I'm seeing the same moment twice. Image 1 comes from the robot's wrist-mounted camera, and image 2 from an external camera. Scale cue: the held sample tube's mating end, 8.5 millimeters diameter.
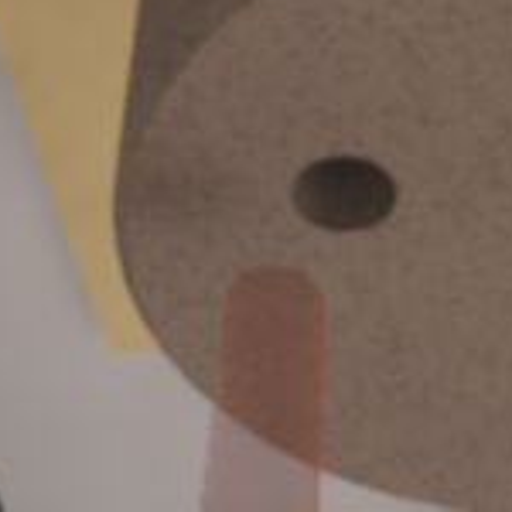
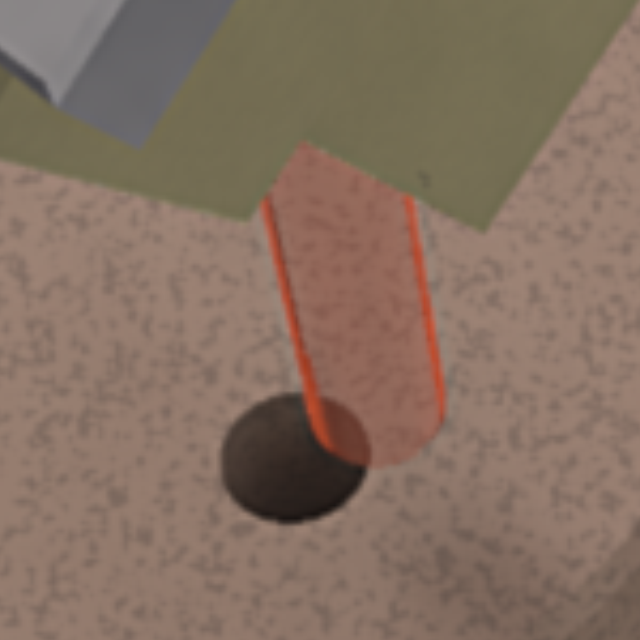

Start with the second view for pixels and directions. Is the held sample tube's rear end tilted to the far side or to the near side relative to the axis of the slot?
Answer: Near side
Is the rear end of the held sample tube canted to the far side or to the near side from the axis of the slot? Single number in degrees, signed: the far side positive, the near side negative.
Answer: -5
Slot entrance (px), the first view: x=343, y=194
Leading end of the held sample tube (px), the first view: x=276, y=296
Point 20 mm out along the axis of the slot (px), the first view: x=359, y=406
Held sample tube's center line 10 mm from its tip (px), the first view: x=268, y=404
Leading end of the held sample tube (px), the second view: x=378, y=410
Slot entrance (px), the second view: x=294, y=458
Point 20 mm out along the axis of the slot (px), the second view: x=247, y=284
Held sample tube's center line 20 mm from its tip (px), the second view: x=347, y=251
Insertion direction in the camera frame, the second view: [0.05, 0.39, 0.92]
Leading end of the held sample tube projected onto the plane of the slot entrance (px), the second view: x=395, y=481
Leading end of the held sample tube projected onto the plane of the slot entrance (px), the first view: x=275, y=214
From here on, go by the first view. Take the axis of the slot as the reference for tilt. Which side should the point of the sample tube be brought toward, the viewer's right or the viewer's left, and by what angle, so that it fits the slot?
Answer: The viewer's left, 4°
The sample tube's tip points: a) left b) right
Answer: b
